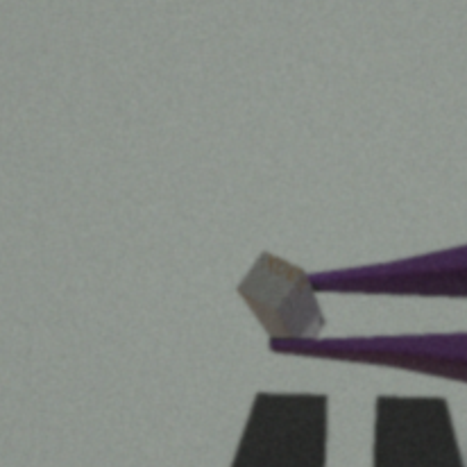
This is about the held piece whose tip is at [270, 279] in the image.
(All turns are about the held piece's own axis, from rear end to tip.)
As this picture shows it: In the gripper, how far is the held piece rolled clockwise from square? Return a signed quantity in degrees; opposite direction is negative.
27
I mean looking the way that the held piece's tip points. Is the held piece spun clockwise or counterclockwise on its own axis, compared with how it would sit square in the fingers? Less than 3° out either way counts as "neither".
counterclockwise
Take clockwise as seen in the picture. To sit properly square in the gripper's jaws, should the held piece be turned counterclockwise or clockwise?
counterclockwise
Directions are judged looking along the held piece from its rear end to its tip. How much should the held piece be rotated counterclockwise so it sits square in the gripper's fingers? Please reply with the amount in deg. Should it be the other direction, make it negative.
-27
